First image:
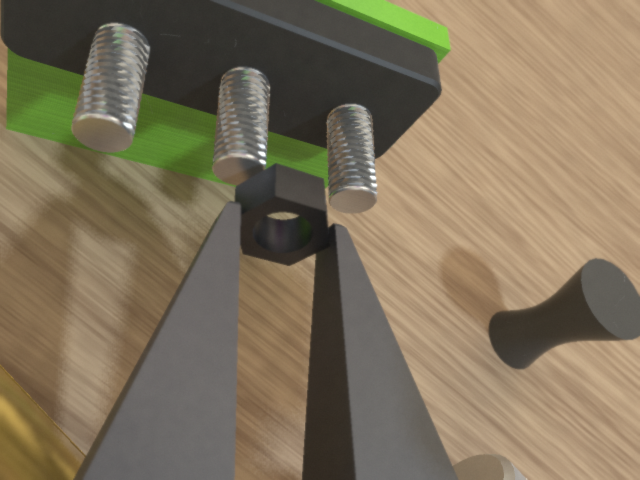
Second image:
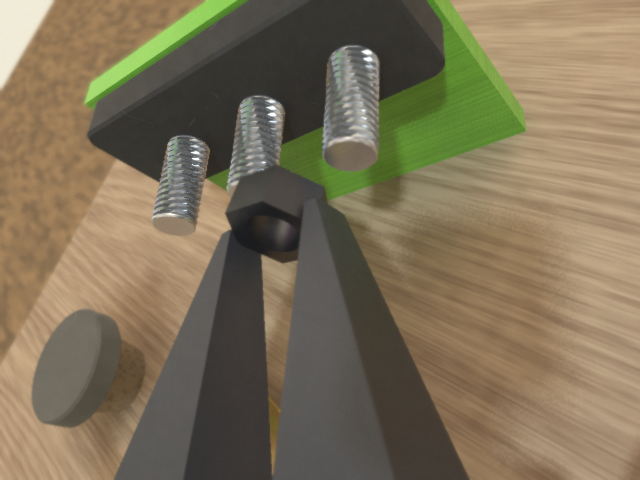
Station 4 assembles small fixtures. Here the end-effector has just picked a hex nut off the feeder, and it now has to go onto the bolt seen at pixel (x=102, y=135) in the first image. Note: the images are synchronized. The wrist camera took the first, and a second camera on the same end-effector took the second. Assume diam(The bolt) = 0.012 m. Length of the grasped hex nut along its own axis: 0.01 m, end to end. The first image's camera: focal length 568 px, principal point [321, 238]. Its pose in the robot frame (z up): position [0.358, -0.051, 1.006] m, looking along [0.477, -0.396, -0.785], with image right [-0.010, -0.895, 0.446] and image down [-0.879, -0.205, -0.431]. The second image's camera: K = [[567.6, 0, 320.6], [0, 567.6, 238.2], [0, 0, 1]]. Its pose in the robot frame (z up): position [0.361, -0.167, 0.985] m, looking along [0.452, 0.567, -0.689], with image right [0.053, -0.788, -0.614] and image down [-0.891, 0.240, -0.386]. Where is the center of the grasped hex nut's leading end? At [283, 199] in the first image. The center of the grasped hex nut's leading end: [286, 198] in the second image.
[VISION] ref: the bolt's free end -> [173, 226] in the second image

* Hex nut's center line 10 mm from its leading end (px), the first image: [282, 232]
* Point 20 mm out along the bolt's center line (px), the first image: [83, 223]
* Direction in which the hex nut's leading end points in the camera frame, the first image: [-0.04, -0.75, 0.66]
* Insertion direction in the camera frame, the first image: [-0.01, -0.88, 0.48]
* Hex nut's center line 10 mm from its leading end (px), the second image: [273, 233]
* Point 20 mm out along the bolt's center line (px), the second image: [159, 297]
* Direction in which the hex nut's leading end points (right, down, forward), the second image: [0.24, -0.80, 0.55]
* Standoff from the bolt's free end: 4 mm
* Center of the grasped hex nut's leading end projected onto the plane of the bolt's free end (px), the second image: [287, 183]
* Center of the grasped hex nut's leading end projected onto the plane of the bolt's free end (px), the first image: [283, 185]

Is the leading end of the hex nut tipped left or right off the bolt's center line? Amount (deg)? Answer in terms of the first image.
Right, 1°

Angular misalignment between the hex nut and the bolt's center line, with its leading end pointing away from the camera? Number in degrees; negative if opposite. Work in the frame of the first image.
13

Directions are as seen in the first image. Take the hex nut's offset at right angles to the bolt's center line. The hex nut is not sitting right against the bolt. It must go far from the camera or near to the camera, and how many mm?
Near to the camera, by 9 mm.
